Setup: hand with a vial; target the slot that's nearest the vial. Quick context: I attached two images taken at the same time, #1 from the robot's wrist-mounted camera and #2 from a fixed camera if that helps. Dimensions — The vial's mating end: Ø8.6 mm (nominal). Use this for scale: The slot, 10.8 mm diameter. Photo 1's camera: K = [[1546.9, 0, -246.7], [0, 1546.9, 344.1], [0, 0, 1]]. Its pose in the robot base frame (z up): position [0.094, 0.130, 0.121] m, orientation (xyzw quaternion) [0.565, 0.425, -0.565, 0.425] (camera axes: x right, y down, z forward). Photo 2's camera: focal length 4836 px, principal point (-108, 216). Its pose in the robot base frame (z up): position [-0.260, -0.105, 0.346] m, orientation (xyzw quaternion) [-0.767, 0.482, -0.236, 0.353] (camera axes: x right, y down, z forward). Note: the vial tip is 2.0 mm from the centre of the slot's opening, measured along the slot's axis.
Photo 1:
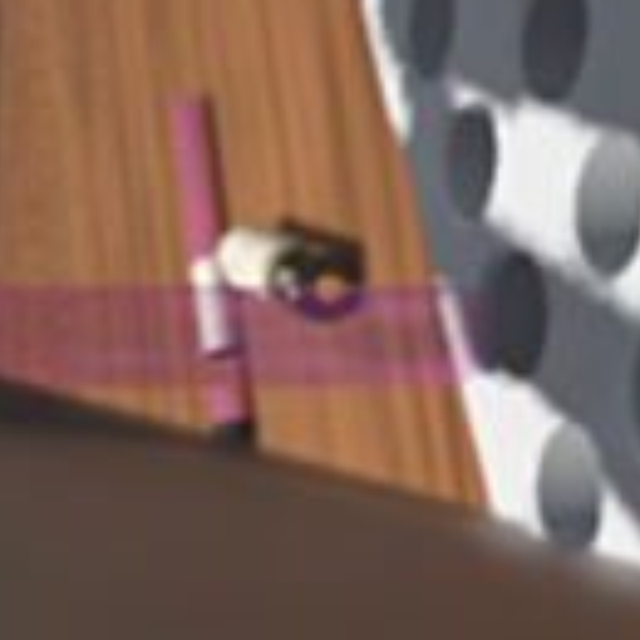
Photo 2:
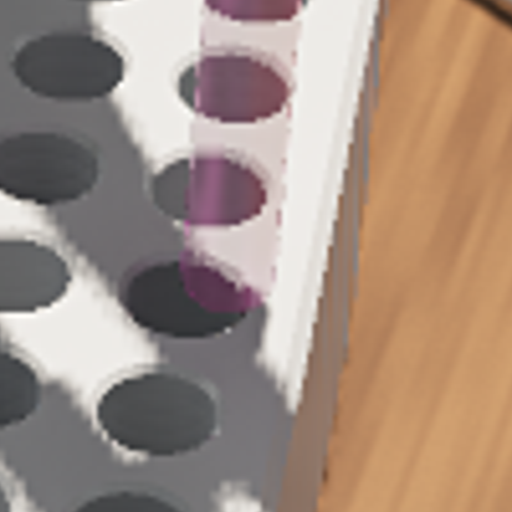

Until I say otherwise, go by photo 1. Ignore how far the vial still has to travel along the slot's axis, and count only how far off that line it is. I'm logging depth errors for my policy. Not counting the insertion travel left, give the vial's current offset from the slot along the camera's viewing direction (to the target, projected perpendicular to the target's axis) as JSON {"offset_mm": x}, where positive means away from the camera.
{"offset_mm": 3.5}
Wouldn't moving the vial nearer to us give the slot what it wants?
Yes
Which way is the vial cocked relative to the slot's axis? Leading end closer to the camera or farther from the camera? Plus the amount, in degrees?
0 degrees
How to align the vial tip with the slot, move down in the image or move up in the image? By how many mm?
up, 1.7 mm
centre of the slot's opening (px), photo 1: (510, 316)
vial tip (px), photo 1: (466, 336)
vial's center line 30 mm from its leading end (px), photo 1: (111, 336)
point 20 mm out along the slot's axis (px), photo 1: (267, 316)
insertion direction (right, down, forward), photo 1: [1.00, 0.00, 0.00]
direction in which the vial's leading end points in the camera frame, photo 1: [1.00, 0.00, 0.00]
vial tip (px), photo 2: (227, 285)
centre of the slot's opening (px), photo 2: (184, 293)
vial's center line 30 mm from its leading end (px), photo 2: (250, 23)
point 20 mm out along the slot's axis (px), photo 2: (197, 122)
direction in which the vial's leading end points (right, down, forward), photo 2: [-0.02, 0.77, 0.64]
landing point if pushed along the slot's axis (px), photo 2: (226, 302)
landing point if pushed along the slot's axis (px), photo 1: (489, 336)
